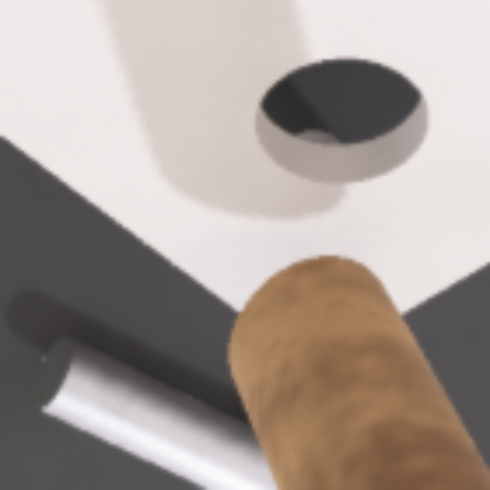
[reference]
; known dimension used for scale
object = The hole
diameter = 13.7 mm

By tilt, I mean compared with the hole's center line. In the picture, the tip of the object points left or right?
left

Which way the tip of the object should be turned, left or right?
It should be turned to the right.

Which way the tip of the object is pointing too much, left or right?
It points too much to the left.

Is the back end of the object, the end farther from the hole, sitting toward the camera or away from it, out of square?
Toward the camera

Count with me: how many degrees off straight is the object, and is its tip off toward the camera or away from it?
17 degrees, away from the camera.

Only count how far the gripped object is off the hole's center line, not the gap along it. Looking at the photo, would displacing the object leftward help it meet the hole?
No

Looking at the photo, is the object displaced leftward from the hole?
Yes

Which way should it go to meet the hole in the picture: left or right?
Right

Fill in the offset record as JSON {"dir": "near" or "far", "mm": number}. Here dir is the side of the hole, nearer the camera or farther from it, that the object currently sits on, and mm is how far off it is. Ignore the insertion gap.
{"dir": "far", "mm": 13.9}
